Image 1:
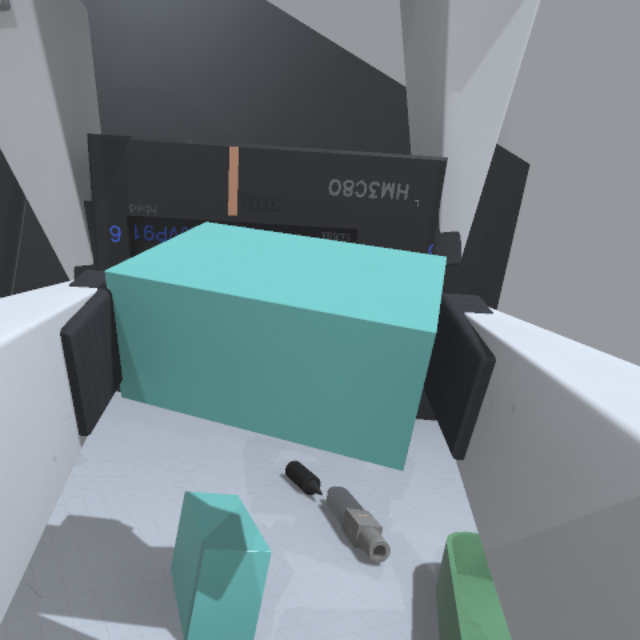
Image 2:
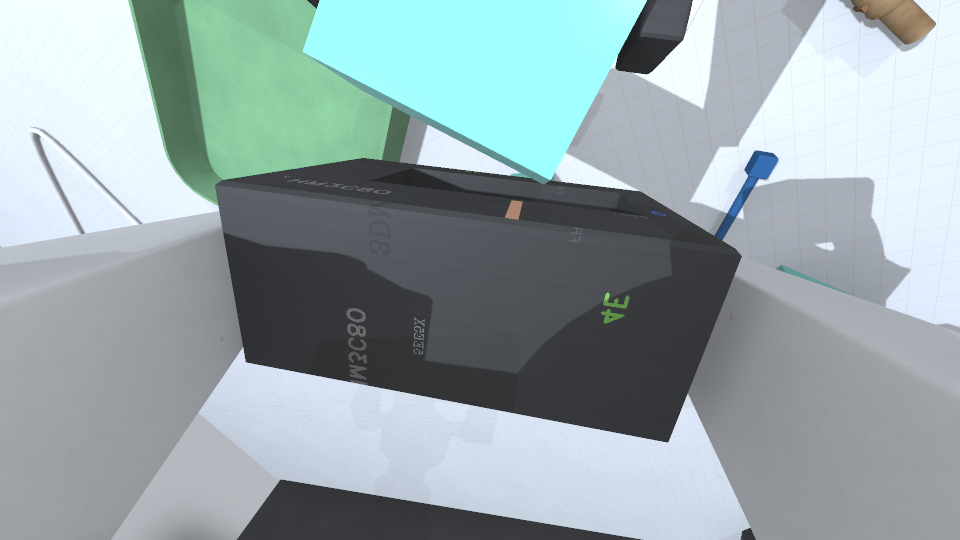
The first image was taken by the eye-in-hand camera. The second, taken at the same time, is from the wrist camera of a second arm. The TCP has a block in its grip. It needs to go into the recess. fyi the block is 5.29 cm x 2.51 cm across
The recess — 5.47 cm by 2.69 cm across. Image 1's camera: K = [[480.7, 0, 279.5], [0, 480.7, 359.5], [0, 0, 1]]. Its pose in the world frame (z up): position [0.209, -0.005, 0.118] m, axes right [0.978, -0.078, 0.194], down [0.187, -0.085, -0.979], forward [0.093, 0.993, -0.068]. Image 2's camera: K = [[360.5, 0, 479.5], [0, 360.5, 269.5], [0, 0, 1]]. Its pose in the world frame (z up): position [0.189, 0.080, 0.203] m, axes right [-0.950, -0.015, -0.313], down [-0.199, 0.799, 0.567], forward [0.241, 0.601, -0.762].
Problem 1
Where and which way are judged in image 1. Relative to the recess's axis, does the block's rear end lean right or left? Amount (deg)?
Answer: 20.3° left

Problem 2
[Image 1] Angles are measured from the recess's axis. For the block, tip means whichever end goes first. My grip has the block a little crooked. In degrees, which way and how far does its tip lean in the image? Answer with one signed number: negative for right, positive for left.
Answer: -20.3°

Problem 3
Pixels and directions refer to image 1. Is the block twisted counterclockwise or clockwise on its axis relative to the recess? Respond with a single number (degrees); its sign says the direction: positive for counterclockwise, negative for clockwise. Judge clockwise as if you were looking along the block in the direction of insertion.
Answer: -1.2

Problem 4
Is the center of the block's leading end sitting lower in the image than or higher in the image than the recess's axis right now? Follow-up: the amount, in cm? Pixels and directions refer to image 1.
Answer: 0.13 cm lower

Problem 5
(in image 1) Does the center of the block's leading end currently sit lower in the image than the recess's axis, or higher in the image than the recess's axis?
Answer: lower

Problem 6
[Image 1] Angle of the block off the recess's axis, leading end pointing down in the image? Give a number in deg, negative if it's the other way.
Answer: -8.2
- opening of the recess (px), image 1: (241, 278)
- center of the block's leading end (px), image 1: (313, 293)
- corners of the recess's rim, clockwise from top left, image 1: (126, 215), (358, 229), (346, 336), (131, 325)
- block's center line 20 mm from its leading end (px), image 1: (285, 328)
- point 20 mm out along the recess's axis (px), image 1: (236, 296)
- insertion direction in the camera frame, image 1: [-0.02, -0.34, 0.94]
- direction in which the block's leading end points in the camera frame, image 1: [0.33, -0.46, 0.83]
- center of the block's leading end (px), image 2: (440, 128)
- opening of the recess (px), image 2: (509, 187)
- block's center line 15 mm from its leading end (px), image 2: (470, 60)
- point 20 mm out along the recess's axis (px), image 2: (521, 90)
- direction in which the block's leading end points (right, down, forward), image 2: [-0.45, 0.86, 0.23]
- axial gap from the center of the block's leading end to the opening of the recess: 1.10 cm
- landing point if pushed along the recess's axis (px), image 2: (438, 178)
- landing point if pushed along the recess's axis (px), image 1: (309, 283)

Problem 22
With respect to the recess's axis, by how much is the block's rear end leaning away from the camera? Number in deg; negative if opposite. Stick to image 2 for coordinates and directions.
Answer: +6.6

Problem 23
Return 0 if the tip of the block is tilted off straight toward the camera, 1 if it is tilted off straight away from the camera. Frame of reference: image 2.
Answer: 0
